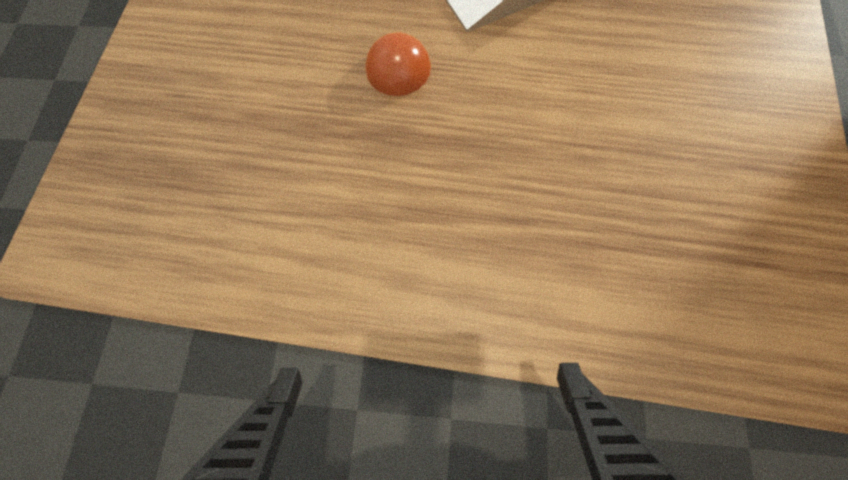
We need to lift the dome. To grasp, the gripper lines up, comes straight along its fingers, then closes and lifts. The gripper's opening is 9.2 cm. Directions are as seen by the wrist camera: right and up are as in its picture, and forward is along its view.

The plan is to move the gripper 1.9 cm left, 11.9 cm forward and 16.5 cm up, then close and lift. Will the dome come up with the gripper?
Yes.

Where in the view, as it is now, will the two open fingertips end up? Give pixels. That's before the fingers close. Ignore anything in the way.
(326, 61) and (468, 55)
